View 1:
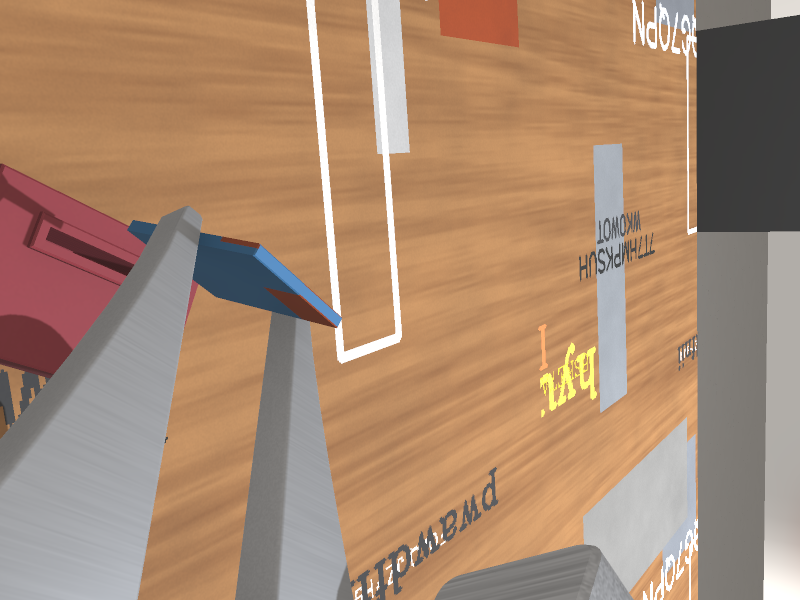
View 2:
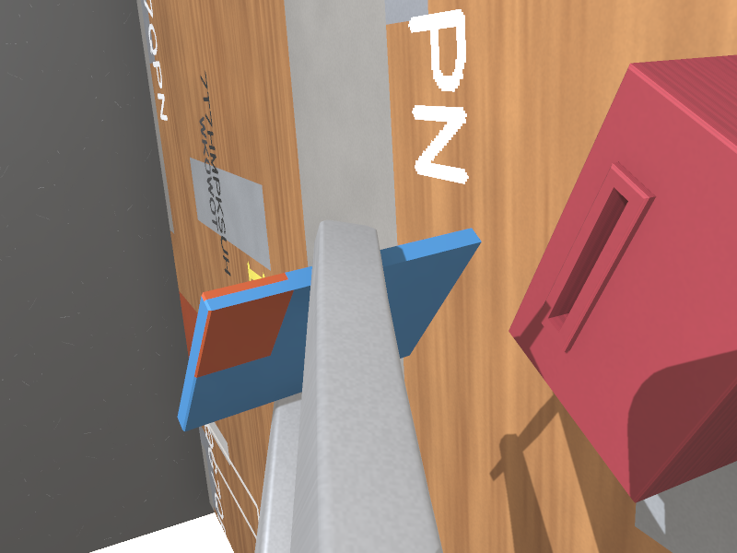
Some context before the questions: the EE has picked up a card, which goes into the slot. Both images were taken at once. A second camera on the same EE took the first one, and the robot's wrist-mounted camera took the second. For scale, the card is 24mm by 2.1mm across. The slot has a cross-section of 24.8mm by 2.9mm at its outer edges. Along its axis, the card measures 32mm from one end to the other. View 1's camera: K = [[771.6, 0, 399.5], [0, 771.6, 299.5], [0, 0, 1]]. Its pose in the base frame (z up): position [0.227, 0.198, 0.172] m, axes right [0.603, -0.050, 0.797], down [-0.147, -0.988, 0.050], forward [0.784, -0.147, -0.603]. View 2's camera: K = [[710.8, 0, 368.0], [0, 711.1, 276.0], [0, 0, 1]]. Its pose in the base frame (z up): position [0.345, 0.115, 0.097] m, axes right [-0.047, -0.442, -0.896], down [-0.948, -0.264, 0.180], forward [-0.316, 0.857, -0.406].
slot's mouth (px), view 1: (103, 258)
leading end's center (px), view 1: (176, 260)
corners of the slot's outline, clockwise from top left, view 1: (50, 226), (154, 273), (150, 286), (45, 240)
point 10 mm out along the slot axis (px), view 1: (132, 259)
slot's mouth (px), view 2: (584, 265)
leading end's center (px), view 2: (438, 297)
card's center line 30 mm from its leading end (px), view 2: (209, 365)
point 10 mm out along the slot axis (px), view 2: (525, 278)
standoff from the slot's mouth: 23.4 mm
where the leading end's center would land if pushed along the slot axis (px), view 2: (584, 264)
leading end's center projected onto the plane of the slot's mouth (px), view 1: (104, 258)
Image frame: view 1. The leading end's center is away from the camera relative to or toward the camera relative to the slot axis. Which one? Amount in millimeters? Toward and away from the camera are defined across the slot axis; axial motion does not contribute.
away, 0.1 mm
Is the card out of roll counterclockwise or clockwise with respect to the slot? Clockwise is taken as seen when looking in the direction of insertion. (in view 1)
clockwise
